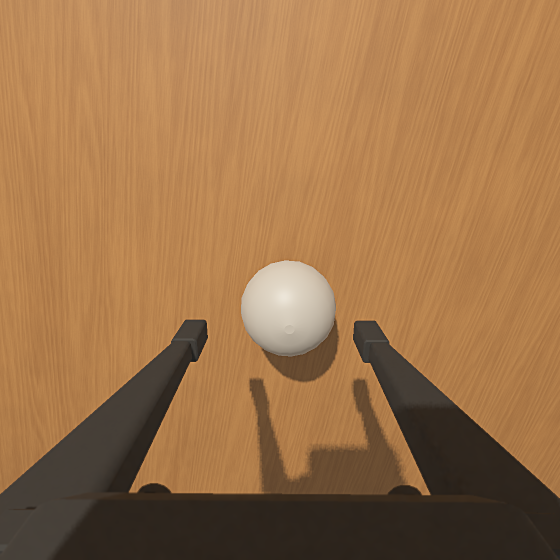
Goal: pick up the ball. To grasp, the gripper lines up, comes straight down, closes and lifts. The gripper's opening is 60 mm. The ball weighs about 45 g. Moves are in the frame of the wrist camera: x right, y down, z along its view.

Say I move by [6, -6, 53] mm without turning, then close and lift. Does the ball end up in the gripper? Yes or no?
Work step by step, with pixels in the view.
Open fingertips: [237, 305] and [341, 306]
Their height above the table: 20 mm
Way in: clear.
The fingers overlap it by 32 mm from their tips.
Width at the pads: 52 mm
Once gripped, the pads press on it head-on.
Weight: about 45 g
Center of mass: [288, 307], 1 mm horizontally from the middle of where it's gripped
The pads can hold that.
Answer: Yes

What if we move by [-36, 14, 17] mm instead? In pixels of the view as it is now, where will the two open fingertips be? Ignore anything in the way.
[137, 354] and [266, 355]

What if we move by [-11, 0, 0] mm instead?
[182, 329] and [327, 330]

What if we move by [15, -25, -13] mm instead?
[240, 267] and [402, 268]

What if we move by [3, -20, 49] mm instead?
[231, 280] and [337, 280]
